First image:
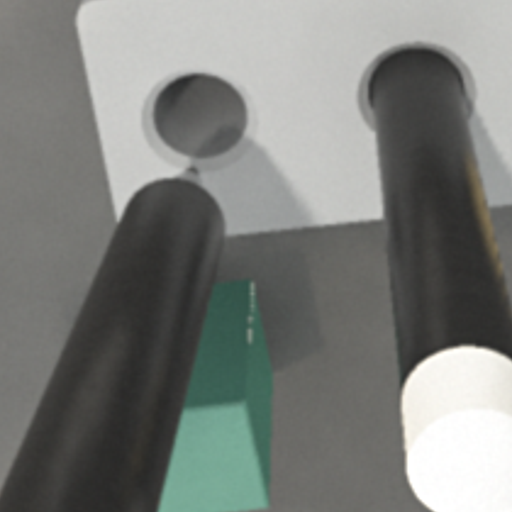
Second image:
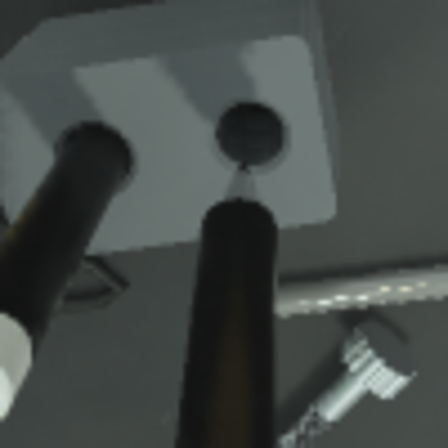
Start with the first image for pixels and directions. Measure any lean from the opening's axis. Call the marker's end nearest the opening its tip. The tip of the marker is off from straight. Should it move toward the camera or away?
toward

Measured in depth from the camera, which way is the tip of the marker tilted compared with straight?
Away from the camera

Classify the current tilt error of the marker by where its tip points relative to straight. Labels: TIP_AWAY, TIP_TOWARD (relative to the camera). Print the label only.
TIP_AWAY

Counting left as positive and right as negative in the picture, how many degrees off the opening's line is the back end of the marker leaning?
4°

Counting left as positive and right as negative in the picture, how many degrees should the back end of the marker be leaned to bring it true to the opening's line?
-4°

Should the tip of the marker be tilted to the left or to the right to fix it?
The tip should be tilted to the left.
